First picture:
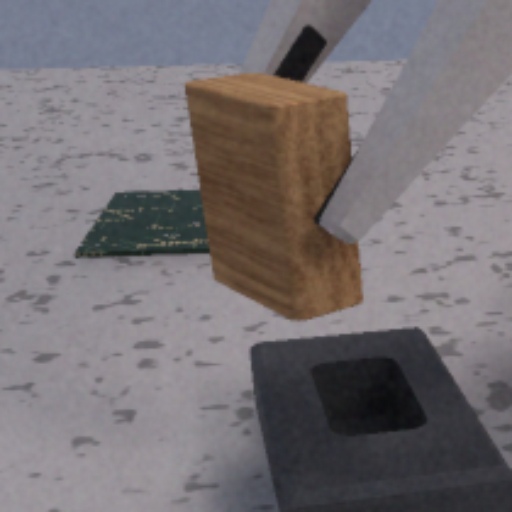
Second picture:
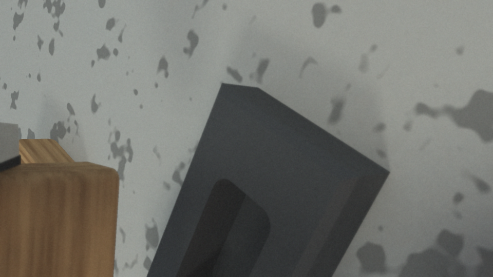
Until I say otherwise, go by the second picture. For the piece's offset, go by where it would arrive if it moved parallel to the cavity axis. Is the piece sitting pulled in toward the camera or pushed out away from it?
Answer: Pushed out away from the camera, 10 mm.
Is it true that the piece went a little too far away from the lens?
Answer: Yes
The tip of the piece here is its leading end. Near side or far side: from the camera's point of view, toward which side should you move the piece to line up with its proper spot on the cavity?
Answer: Near side
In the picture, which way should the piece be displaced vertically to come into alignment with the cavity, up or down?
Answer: Down
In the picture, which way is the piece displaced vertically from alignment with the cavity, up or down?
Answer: Up
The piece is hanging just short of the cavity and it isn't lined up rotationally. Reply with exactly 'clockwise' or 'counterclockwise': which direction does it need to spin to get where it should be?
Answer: clockwise
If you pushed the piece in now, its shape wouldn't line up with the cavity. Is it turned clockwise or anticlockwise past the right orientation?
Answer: It's turned anticlockwise past it.
